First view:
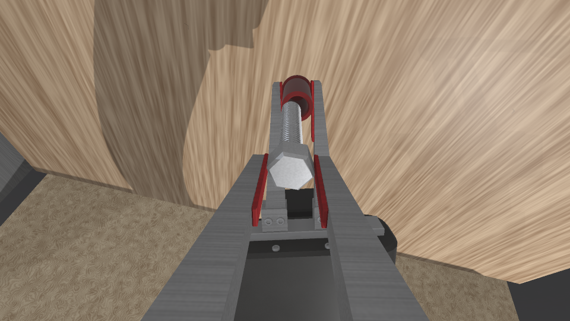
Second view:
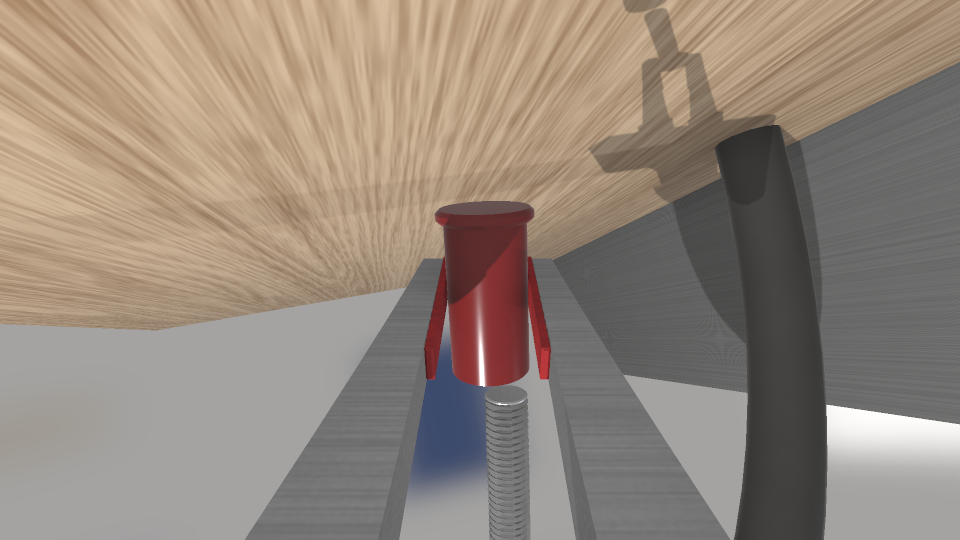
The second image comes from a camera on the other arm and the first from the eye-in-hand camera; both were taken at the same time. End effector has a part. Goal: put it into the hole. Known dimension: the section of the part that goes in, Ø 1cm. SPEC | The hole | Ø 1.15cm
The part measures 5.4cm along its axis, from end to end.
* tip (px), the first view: [291, 109]
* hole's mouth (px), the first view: [297, 106]
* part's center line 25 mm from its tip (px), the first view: [291, 133]
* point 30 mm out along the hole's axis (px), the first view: [297, 127]
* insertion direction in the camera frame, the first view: [0.02, -0.47, 0.88]
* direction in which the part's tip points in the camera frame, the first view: [0.01, -0.57, 0.82]
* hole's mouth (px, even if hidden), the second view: [490, 366]
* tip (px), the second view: [506, 393]
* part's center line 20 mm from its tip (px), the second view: [508, 474]
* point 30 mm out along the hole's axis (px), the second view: [495, 480]
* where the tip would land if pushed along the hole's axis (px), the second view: [505, 364]
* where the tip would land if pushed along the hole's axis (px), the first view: [291, 105]

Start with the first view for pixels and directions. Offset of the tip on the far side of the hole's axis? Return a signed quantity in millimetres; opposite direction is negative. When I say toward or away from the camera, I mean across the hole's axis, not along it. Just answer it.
-0.7

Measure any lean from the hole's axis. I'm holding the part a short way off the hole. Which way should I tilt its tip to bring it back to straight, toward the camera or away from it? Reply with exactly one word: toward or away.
away

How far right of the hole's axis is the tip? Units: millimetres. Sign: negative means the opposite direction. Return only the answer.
-3.2

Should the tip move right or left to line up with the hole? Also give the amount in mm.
3.2 mm right

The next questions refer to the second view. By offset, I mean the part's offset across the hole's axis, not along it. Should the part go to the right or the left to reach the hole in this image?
The left
